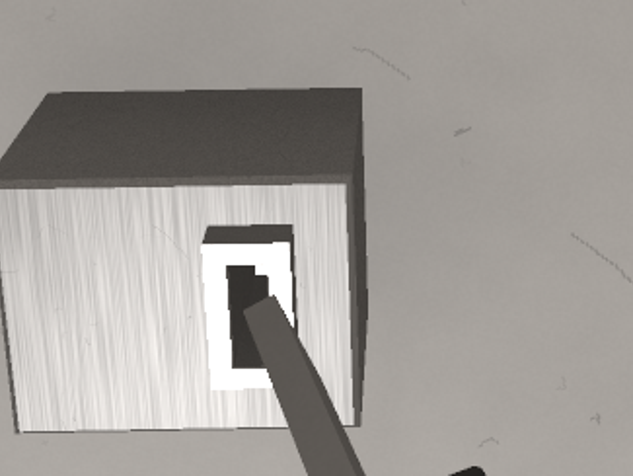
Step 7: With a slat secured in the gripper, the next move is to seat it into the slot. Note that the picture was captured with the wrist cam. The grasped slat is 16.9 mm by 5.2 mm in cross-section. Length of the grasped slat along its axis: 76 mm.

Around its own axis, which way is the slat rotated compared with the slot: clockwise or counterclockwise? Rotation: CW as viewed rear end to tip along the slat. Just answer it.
Counterclockwise
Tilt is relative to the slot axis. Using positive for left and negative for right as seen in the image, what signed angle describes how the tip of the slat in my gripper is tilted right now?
17°
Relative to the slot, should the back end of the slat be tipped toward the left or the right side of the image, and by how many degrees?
Toward the left side, 17 degrees
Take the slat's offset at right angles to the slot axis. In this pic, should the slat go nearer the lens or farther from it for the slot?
Farther
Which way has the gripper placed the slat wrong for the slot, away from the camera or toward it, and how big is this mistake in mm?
Toward the camera, 1.4 mm.
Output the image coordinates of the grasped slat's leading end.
[282, 344]
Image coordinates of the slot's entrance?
[249, 317]
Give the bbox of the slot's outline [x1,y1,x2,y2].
[227, 265, 271, 367]
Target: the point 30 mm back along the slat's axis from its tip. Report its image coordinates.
[332, 462]
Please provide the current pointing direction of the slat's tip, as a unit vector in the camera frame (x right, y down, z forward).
[-0.32, -0.29, 0.90]
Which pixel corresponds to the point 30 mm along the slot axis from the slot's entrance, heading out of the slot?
[224, 432]
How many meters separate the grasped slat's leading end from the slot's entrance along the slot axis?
0.0083 m
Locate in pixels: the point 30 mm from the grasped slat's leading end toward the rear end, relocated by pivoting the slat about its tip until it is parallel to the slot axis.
[261, 468]
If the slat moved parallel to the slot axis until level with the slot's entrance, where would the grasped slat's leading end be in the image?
[287, 316]
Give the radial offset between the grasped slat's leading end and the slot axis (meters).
0.0058 m
